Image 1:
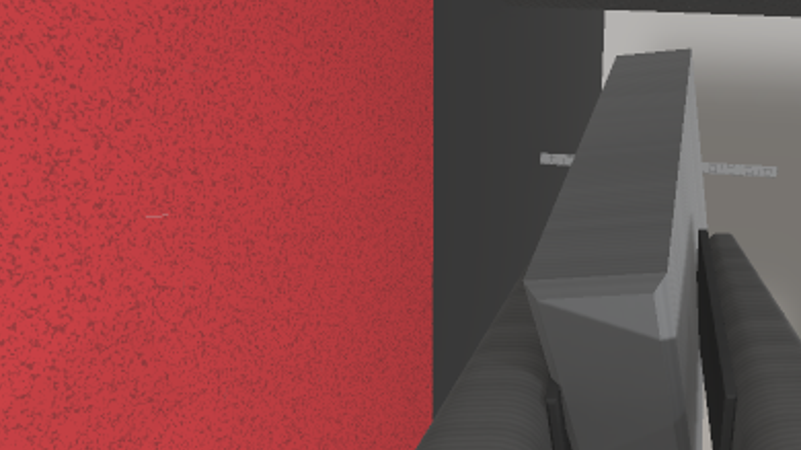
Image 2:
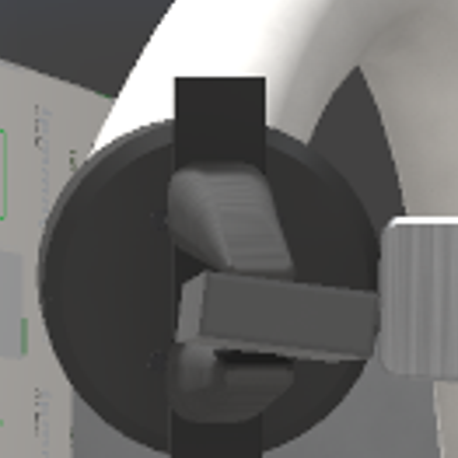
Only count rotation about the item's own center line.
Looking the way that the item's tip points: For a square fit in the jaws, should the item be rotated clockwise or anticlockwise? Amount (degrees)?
Clockwise, 7°
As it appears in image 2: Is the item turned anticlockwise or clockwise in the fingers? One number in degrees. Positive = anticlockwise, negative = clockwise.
-7
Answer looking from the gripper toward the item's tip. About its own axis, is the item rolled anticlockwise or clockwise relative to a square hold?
Anticlockwise
